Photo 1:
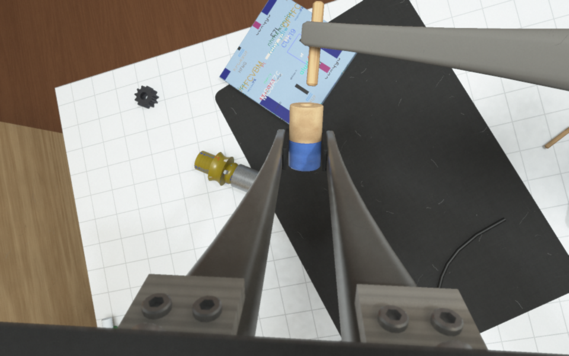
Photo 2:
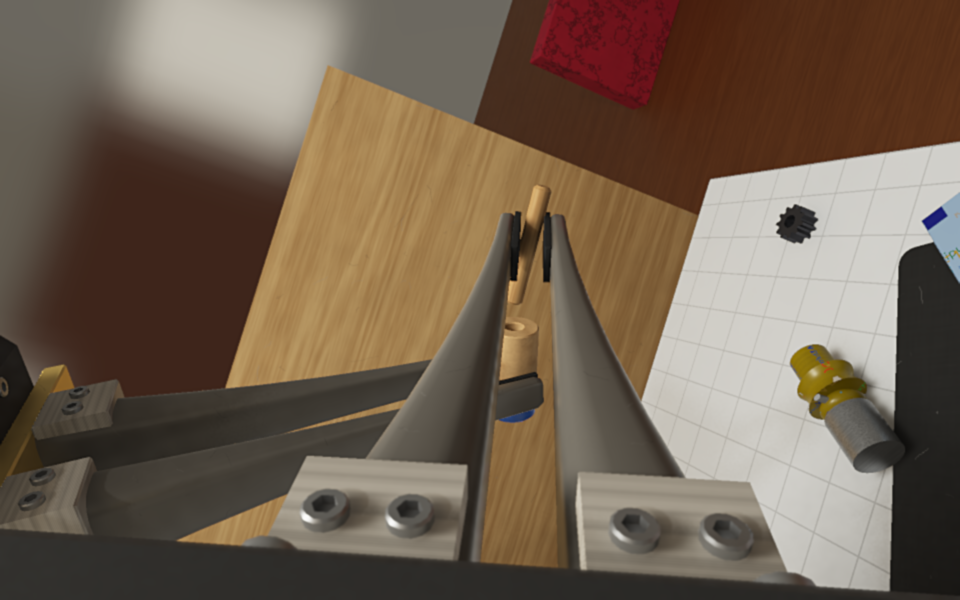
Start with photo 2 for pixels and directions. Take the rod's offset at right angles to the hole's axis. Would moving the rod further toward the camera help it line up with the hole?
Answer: No
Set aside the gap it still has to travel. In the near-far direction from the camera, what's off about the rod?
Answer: It's too near the camera.
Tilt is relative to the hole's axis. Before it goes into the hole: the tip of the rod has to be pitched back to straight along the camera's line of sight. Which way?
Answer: Away from the lens
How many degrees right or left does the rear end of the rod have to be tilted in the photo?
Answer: 12° left.
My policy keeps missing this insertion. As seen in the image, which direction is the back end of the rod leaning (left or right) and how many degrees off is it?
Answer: Right, 12 degrees
